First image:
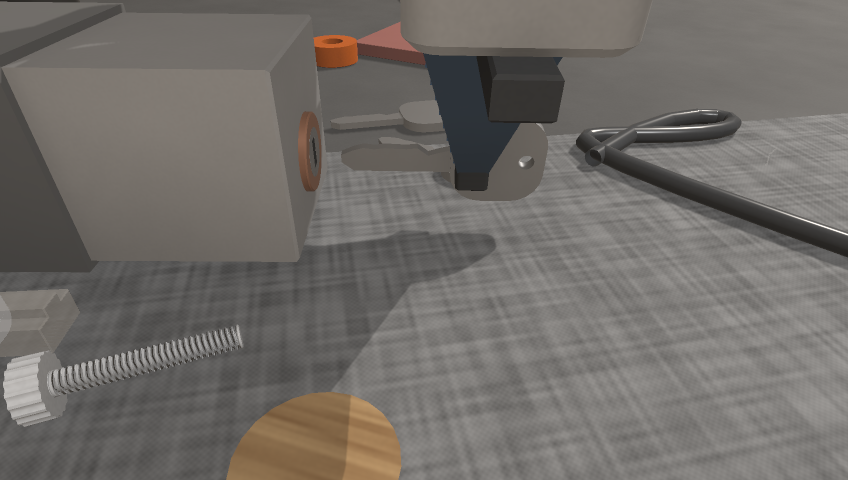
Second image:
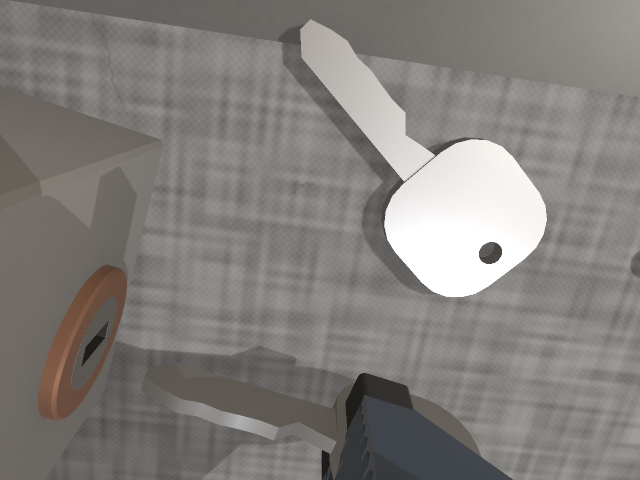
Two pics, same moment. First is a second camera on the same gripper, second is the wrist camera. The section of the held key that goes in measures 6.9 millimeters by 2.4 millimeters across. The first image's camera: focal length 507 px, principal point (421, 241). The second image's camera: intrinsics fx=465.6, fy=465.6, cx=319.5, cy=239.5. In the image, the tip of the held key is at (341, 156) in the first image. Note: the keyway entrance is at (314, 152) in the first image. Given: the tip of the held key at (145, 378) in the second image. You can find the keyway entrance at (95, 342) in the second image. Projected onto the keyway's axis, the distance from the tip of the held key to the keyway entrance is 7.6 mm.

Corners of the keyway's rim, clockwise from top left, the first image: (313, 135), (317, 162), (315, 168), (311, 141)
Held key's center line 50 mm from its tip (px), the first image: (536, 159)
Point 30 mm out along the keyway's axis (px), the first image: (428, 153)
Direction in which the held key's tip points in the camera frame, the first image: [-1.00, -0.02, 0.01]
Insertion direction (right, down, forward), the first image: [-1.00, -0.01, -0.01]
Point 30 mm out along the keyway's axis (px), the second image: (305, 399)
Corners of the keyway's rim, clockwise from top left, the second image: (109, 318), (105, 337), (80, 367), (85, 347)
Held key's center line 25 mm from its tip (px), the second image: (314, 426)
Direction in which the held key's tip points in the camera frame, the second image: [-0.94, -0.32, -0.13]
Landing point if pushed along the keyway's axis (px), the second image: (89, 363)
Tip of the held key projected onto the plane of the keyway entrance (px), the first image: (312, 156)
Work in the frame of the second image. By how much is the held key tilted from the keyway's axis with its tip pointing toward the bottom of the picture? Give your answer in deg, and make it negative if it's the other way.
-1
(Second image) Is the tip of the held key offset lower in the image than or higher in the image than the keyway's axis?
Lower
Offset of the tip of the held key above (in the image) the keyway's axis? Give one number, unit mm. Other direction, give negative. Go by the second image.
-3
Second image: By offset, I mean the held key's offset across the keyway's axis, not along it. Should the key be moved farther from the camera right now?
No
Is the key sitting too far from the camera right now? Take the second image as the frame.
Yes
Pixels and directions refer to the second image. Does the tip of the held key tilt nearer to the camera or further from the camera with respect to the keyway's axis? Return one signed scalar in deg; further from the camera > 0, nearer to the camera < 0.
-1
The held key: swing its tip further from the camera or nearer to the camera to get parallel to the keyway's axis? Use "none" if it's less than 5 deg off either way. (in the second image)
none
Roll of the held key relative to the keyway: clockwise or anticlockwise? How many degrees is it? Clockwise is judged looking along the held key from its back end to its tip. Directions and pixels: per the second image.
Anticlockwise, 4 deg
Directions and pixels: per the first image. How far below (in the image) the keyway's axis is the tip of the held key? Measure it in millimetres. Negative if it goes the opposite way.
+1
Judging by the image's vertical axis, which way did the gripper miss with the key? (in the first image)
Down
